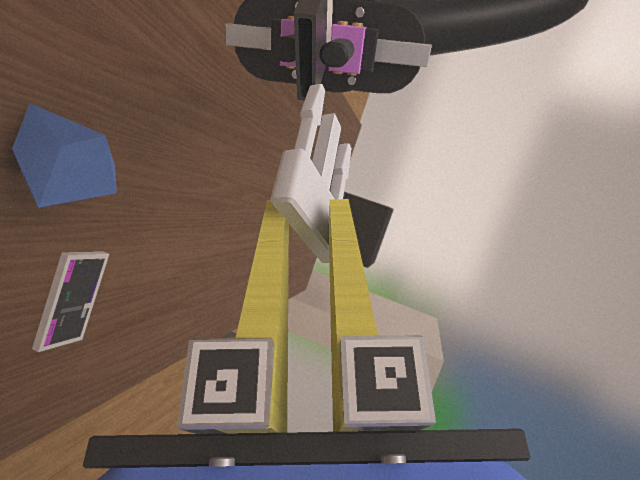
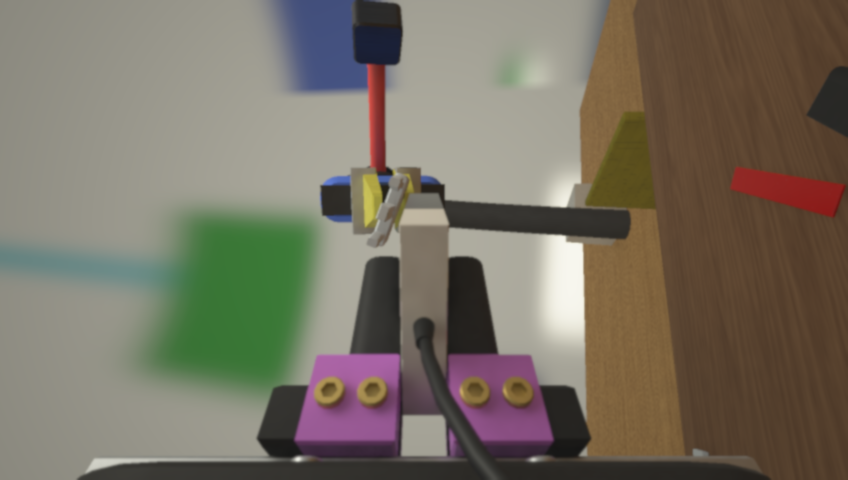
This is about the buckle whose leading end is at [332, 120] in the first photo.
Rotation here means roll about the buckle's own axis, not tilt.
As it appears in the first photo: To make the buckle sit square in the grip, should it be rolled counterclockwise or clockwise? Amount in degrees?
clockwise, 22°
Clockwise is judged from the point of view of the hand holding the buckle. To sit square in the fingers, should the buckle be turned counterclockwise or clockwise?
clockwise
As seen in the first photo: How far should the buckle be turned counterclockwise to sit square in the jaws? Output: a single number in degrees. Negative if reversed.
-22
